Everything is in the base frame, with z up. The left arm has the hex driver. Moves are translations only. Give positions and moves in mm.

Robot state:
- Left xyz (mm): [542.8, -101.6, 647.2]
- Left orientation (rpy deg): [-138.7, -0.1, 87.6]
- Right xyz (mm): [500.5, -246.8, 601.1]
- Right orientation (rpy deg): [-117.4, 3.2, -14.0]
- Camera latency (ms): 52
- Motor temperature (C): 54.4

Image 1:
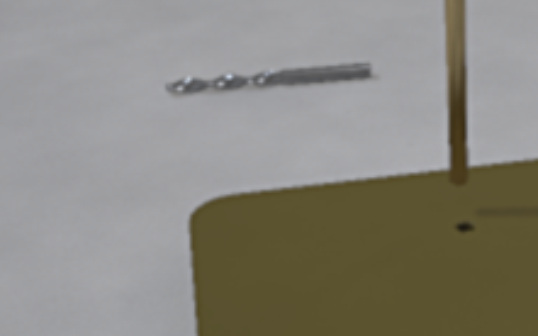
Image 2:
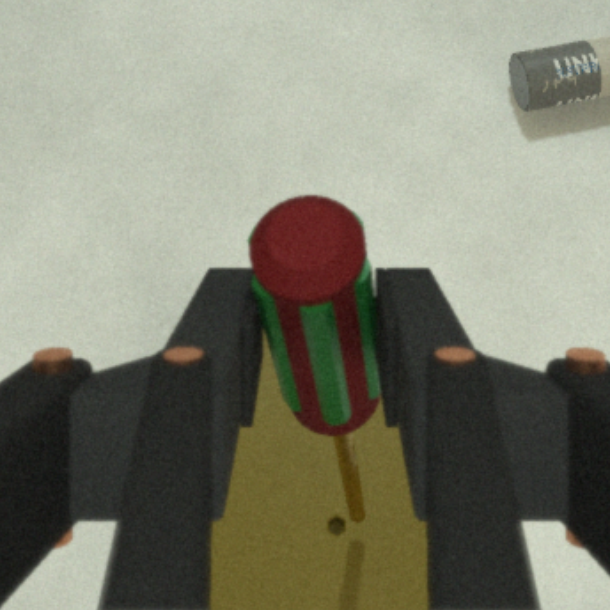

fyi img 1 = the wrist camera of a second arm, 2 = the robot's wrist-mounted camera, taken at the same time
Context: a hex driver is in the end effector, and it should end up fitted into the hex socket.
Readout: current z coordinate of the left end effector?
647.2
